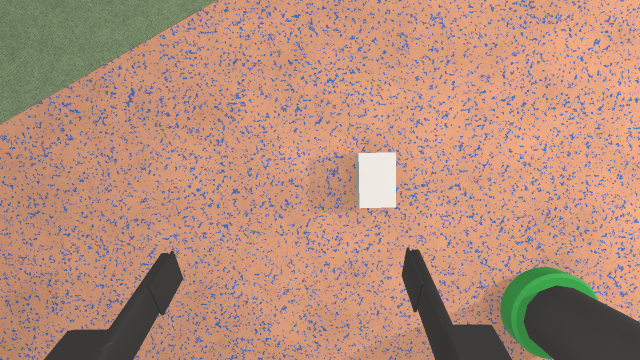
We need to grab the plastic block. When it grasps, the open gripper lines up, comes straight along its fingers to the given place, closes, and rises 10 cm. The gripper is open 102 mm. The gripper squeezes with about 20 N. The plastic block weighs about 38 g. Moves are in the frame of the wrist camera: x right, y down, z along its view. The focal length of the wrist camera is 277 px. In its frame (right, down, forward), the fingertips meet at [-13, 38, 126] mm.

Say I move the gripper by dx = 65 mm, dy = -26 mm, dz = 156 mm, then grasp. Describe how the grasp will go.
It's held firmly, and lifts cleanly.

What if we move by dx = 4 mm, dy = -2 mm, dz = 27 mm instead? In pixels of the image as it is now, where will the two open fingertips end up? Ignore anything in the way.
[210, 246] and [395, 243]

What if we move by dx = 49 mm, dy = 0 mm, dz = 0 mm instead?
[286, 264] and [511, 261]

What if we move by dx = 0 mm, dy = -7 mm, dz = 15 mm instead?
[193, 241] and [394, 238]

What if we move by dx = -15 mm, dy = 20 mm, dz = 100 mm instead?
[223, 252] and [348, 250]

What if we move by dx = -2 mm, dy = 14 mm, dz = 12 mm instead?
[186, 285] and [392, 283]

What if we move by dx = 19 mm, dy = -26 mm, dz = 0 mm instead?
[221, 207] and [446, 204]

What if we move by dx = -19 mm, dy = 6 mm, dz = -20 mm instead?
[102, 295] and [369, 292]
